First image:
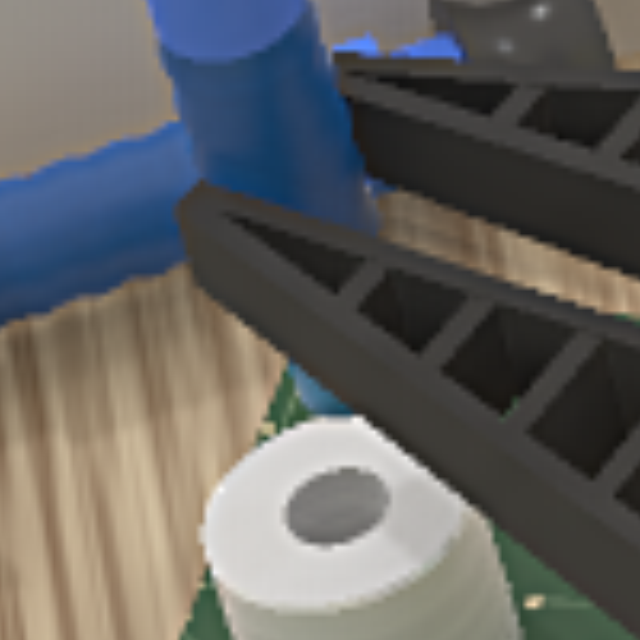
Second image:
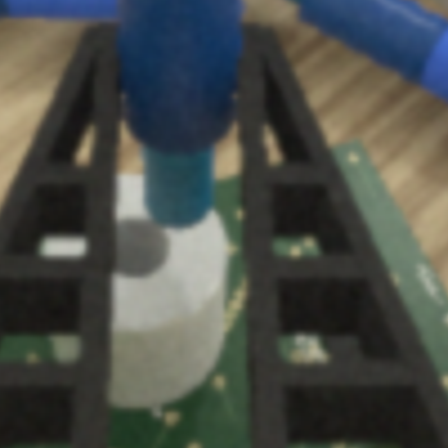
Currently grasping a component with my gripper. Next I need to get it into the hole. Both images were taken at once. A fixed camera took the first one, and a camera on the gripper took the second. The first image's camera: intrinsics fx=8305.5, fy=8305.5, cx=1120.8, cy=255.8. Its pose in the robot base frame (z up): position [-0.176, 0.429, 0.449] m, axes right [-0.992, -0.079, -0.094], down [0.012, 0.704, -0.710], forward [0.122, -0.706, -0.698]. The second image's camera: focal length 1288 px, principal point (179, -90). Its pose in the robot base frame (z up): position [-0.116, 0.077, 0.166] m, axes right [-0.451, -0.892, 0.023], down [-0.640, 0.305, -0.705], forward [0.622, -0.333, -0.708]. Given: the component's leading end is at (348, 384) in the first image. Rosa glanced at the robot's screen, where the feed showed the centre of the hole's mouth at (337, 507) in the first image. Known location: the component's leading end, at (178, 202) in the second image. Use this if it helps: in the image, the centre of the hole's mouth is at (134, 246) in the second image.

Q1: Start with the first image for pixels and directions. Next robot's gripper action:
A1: Shift the component 3.3 mm left and 3.0 mm toward the camera. Then guide it straight in.
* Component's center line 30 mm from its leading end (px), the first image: (246, 59)
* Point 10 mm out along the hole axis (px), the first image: (303, 403)
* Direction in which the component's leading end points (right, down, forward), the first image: [0.16, 0.72, 0.68]
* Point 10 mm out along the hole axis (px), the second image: (132, 187)
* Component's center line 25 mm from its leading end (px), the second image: (179, 26)
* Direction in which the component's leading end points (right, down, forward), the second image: [-0.01, 0.75, 0.66]
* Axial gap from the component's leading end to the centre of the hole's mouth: 7.7 mm
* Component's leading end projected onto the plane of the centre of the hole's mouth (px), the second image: (178, 247)
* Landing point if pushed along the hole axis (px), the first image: (374, 463)
